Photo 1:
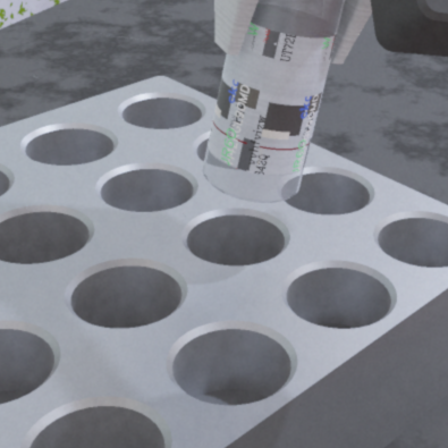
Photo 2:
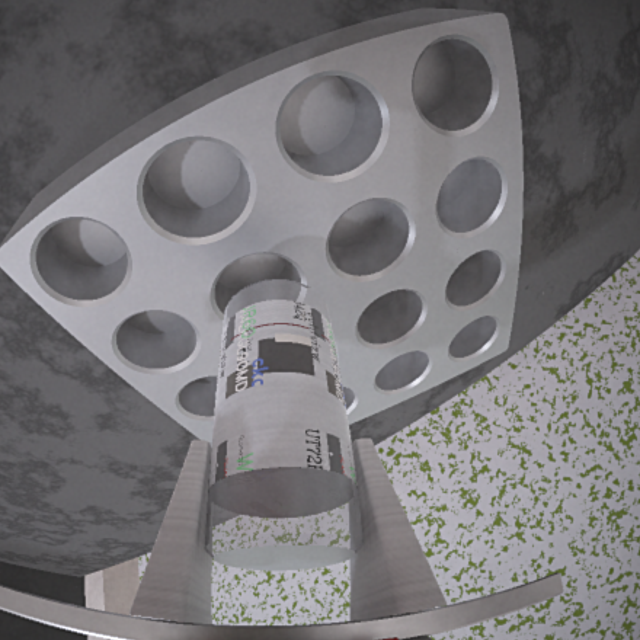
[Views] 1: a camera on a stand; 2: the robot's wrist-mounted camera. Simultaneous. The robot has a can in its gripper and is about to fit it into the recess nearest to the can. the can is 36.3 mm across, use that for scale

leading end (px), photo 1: (250, 182)
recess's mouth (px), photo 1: (236, 235)
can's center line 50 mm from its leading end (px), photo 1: (278, 56)
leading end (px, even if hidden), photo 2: (276, 317)
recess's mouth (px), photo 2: (259, 294)
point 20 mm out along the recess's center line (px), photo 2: (268, 325)
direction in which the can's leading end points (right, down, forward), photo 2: [0.00, -0.74, 0.68]
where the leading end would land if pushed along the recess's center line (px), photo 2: (260, 267)
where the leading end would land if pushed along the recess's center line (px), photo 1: (247, 253)

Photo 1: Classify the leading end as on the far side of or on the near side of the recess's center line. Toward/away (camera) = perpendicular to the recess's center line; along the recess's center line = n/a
near side

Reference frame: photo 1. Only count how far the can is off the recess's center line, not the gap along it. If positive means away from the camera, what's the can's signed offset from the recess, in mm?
-13 mm

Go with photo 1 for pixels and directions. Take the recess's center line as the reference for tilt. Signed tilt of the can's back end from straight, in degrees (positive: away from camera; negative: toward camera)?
+4.7°

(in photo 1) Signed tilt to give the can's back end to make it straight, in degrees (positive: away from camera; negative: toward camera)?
-4.7°

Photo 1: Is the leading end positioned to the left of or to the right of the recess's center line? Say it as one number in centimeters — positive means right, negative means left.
0.5

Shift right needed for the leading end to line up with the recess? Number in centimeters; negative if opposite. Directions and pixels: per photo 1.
-0.5

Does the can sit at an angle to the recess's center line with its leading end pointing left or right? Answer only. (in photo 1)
left

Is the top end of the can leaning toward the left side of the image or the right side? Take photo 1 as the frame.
Right side

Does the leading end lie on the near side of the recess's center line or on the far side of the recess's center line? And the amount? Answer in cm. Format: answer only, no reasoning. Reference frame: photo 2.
near side, 1.3 cm
